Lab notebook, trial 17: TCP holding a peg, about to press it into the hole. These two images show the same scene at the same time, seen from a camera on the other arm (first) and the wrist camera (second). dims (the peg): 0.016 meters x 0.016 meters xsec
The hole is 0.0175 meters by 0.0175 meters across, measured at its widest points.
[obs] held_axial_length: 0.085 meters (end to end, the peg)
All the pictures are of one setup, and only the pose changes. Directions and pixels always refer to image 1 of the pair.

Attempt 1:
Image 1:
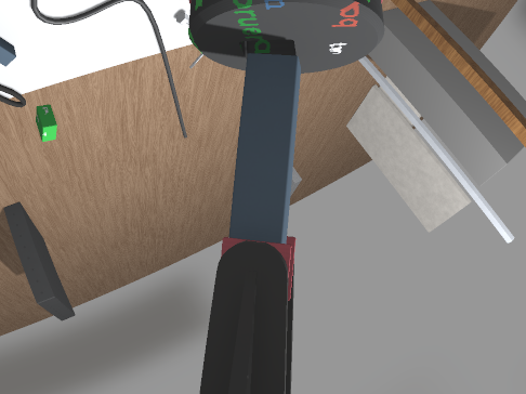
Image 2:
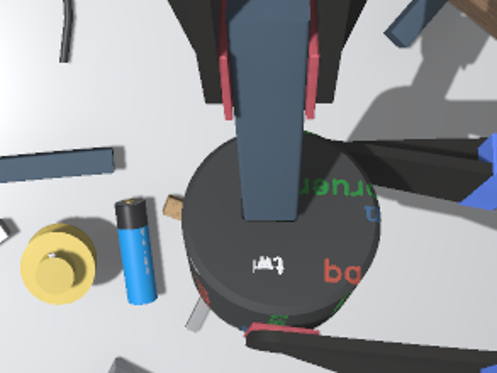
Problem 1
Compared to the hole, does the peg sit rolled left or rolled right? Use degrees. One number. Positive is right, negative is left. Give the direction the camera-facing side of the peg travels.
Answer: -1
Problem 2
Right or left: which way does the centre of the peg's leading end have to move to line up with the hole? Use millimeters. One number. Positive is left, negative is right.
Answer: 2
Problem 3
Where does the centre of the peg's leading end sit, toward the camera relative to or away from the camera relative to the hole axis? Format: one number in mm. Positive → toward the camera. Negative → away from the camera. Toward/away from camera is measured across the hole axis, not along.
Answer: 0
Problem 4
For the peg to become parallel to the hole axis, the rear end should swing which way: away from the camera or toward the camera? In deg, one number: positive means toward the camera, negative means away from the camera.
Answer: 4
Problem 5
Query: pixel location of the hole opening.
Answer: [268, 50]
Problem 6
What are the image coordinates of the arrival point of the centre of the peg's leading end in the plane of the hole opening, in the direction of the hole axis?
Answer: [275, 50]

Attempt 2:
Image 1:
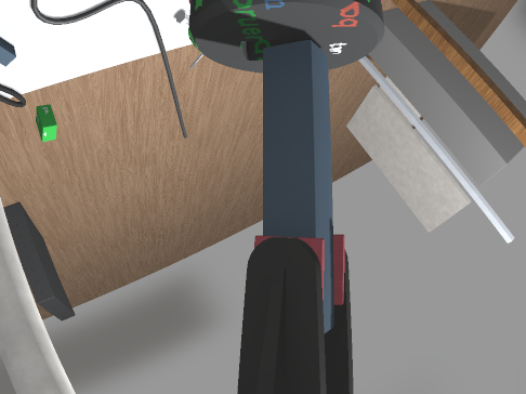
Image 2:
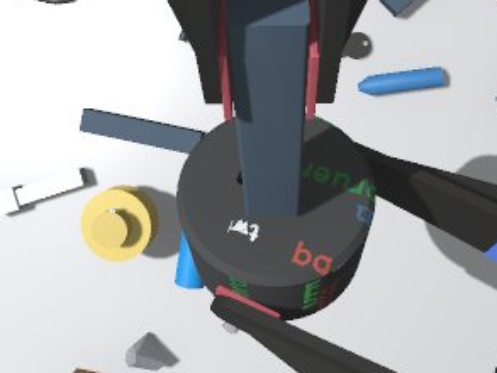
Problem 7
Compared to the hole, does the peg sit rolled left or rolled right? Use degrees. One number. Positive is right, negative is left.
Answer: -21
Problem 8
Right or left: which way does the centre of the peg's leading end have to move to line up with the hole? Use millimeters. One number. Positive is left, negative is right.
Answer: 9
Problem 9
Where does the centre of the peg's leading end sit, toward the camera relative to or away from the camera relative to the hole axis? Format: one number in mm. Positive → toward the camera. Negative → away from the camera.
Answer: 5
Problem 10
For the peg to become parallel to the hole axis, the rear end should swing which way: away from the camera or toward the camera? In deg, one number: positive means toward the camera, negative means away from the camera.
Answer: 0
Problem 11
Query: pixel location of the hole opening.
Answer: [268, 50]
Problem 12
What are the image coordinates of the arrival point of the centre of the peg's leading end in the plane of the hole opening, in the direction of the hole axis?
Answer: [296, 44]
